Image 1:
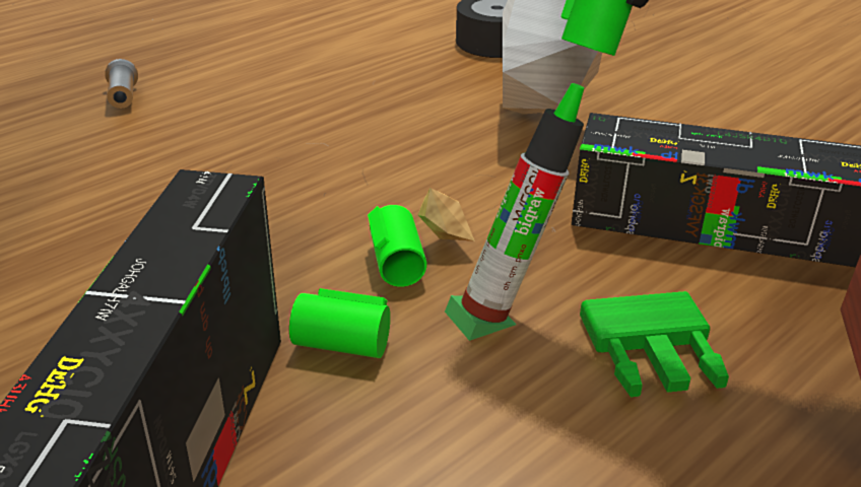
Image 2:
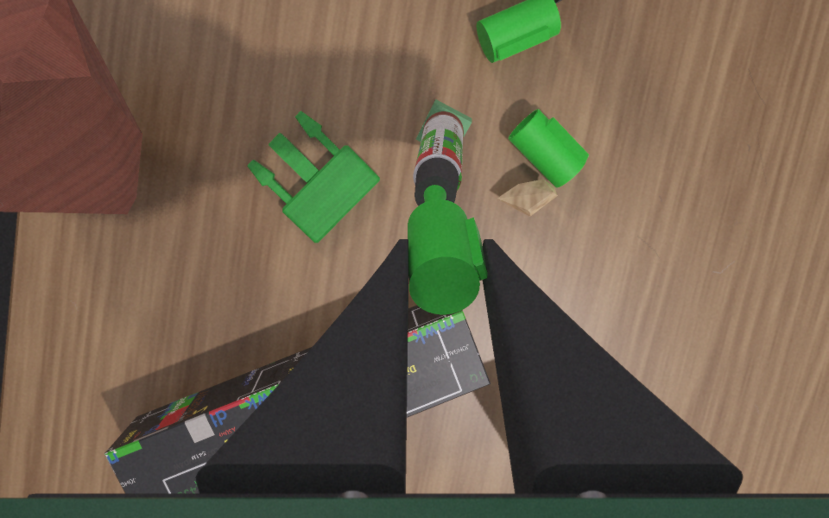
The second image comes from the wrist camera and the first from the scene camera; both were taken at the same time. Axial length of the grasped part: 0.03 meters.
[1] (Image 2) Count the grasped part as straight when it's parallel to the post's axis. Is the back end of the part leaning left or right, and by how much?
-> Right, 6°

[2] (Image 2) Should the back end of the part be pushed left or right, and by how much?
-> Left, 6°

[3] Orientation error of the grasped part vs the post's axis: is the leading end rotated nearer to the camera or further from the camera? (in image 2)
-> Nearer

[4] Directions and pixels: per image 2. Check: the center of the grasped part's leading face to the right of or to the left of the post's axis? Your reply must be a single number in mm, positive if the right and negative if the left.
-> +1.9

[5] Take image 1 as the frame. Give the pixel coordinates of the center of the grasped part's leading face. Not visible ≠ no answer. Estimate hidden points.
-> (587, 47)

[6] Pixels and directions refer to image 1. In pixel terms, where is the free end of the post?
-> (577, 85)

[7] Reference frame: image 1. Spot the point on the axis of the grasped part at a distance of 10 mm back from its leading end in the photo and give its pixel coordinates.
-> (598, 16)

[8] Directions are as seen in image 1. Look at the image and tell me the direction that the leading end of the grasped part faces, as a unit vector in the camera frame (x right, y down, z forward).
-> [-0.29, 0.92, 0.26]

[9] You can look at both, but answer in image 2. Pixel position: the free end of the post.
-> (433, 209)

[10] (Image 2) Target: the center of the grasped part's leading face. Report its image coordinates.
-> (437, 226)

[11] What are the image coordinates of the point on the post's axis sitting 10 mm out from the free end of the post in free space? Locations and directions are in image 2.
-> (431, 222)

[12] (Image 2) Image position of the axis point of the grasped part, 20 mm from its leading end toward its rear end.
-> (441, 263)

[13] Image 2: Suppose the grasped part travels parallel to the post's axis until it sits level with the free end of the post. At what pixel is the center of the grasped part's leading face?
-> (439, 209)

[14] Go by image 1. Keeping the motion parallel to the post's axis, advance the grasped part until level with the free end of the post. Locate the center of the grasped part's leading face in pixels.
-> (572, 83)
